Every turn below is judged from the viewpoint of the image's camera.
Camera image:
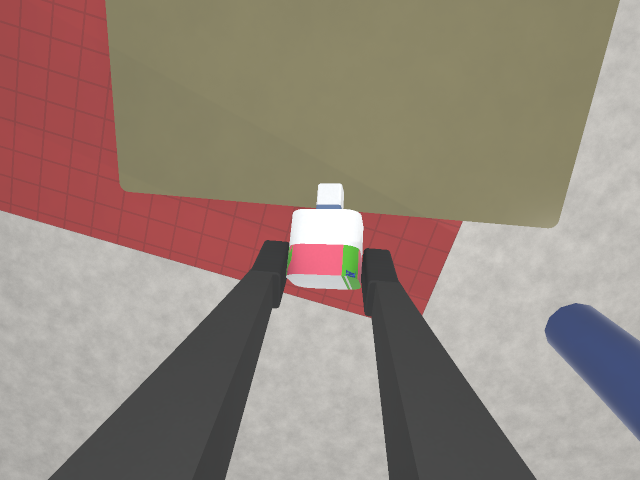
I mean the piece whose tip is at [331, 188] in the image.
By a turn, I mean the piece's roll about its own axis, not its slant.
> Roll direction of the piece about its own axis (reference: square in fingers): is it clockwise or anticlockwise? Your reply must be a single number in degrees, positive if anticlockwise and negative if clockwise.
10
